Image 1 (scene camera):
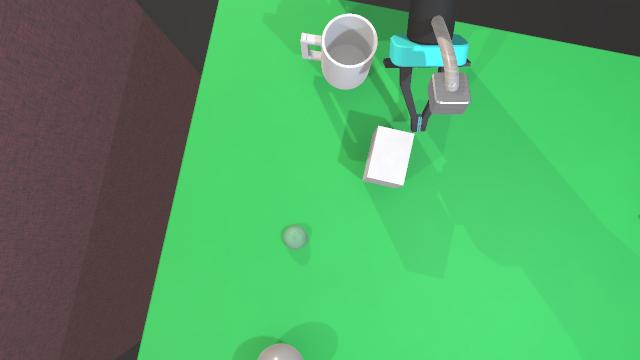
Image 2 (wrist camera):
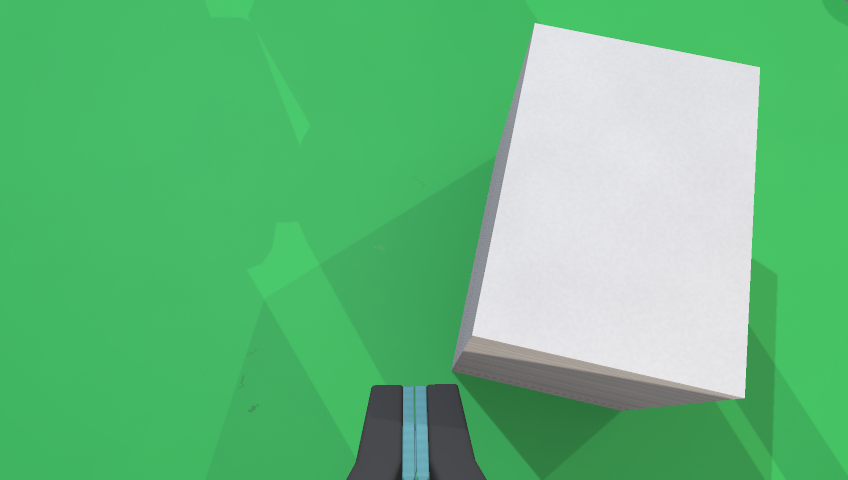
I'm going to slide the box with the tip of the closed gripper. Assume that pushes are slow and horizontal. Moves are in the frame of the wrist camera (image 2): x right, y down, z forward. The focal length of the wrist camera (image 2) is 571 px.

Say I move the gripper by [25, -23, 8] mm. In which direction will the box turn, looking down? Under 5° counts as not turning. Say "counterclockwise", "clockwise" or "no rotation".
no rotation

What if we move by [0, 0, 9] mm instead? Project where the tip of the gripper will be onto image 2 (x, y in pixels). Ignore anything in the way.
[415, 391]

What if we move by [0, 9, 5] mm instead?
[415, 435]

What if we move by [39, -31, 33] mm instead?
[560, 253]

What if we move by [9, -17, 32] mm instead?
[449, 304]

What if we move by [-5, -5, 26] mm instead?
[395, 354]
